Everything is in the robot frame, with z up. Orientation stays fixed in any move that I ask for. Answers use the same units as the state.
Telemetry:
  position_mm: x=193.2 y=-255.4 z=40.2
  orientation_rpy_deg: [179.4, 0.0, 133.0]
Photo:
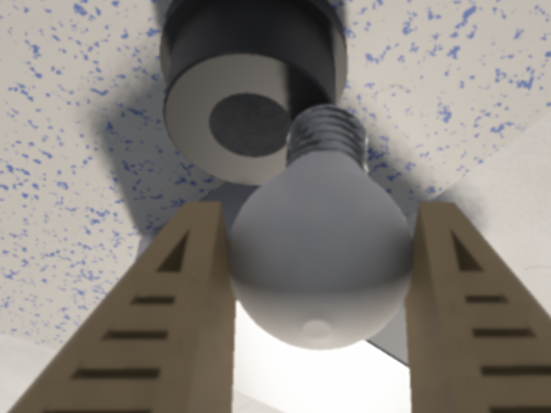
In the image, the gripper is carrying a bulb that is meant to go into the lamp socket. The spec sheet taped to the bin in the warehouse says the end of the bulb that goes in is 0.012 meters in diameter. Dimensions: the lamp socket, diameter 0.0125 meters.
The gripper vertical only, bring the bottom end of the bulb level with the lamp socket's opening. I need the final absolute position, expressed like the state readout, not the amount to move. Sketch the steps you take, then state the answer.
Now at x=193.2 y=-255.4 z=40.2
Move by x=0.0 y=0.0 z=-1.9
x: 193.2 + 0.0 = 193.2
y: -255.4 + 0.0 = -255.4
z: 40.2 - 1.9 = 38.3
Answer: x=193.2 y=-255.4 z=38.3
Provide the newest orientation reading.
[179.4, 0.0, 133.0]
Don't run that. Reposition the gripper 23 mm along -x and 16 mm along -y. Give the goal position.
x=170.2 y=-271.4 z=40.2
